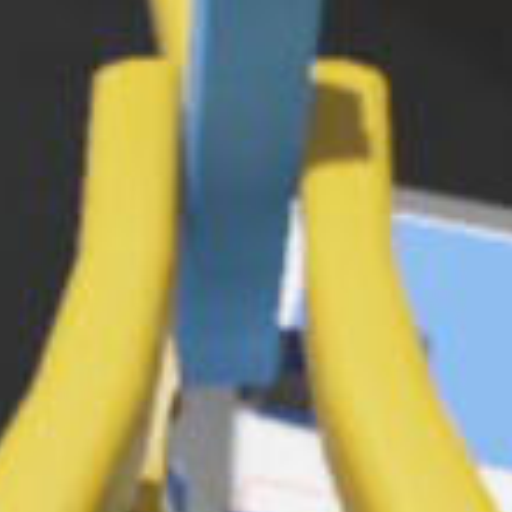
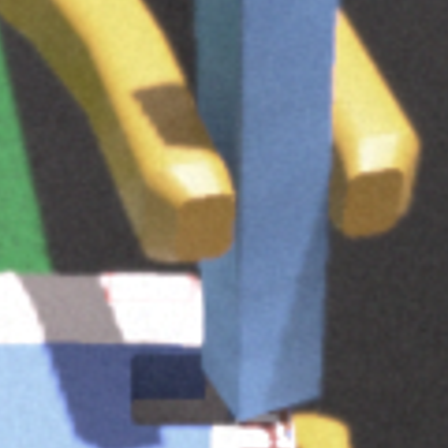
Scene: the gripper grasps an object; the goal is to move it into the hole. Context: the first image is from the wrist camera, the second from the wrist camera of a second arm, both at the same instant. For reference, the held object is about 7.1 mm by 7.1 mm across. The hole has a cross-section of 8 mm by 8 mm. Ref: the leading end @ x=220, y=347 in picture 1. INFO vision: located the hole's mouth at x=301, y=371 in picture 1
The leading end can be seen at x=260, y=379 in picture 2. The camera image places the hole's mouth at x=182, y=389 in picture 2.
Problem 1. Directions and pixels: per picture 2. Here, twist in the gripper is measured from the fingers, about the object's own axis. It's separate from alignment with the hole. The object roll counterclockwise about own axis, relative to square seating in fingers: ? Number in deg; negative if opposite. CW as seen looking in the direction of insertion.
+7

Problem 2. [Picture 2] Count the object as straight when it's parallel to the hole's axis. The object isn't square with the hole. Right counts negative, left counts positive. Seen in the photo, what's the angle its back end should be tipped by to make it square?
-4°

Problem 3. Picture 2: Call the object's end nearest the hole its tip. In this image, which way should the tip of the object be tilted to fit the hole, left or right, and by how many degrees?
Left, 4 degrees

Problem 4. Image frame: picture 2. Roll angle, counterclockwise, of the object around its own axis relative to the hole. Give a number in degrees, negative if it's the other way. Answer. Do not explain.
+22

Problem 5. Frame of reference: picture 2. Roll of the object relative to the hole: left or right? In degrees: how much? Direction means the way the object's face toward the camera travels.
Right, 22°

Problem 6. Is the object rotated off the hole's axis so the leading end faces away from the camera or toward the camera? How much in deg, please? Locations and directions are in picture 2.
Toward, 1°

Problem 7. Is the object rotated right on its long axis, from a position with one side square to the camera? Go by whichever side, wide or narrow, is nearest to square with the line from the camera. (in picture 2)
Yes

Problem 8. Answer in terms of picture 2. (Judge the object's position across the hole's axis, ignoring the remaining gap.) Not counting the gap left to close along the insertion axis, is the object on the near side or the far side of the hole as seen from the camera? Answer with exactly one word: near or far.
far
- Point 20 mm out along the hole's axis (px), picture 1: x=310, y=173
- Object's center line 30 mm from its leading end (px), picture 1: x=249, y=48
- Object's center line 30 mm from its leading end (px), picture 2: x=265, y=43
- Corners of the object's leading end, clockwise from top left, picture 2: x=200, y=364, x=281, y=339, x=321, y=395, x=237, y=421
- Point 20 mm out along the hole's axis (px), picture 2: x=195, y=185
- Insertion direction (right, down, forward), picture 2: [-0.03, 0.67, 0.74]
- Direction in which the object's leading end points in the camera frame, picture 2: [0.03, 0.69, 0.72]
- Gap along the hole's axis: 1 mm
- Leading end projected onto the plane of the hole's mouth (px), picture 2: x=259, y=389
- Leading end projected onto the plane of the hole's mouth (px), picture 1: x=220, y=356
